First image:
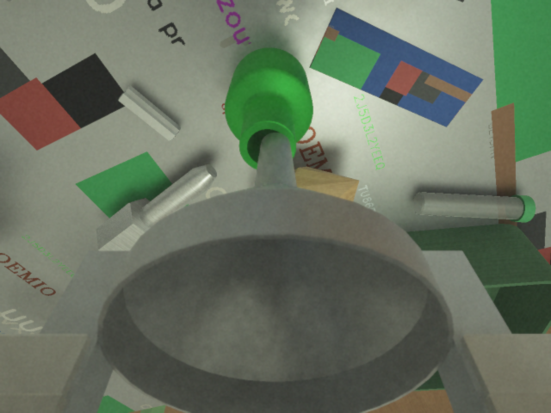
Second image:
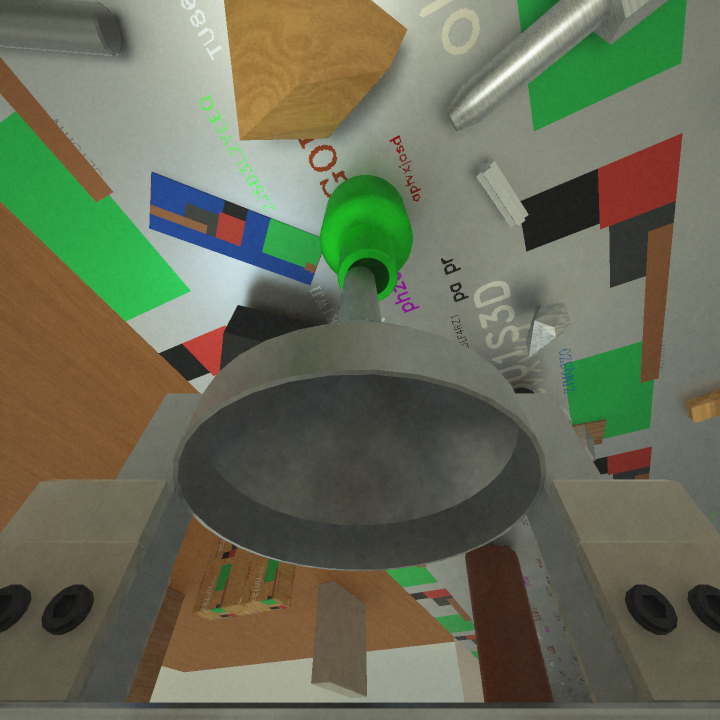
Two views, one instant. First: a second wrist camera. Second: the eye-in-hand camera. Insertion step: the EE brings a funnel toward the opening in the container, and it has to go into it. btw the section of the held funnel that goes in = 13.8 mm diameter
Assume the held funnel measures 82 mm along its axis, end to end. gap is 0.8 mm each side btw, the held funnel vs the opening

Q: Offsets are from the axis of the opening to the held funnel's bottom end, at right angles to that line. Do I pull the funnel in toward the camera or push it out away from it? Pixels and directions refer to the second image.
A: Pull it in toward the camera, 0.8 mm.

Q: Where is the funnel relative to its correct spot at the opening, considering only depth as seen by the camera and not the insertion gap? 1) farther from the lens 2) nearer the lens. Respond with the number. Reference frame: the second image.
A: 1

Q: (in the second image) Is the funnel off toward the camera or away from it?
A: away

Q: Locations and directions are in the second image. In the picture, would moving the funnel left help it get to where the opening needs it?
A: No

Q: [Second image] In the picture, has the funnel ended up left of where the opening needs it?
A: Yes
